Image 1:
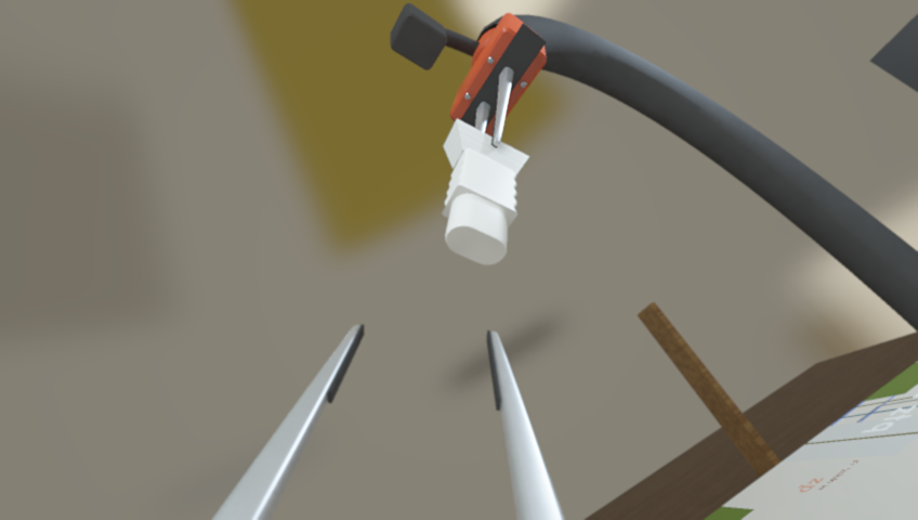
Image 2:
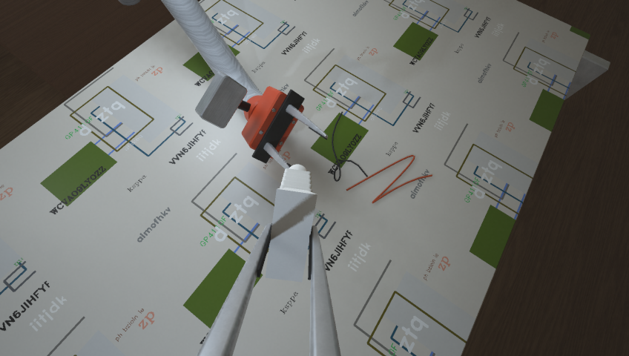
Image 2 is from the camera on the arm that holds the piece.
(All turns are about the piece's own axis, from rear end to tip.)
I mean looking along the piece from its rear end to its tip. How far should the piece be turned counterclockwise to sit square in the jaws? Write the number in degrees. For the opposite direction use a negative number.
+6.1
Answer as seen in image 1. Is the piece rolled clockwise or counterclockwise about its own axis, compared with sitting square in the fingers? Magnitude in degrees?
6.1° counterclockwise
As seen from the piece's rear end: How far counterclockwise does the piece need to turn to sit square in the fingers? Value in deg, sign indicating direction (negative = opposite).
+6.1
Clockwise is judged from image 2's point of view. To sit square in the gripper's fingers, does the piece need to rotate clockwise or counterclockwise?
Counterclockwise
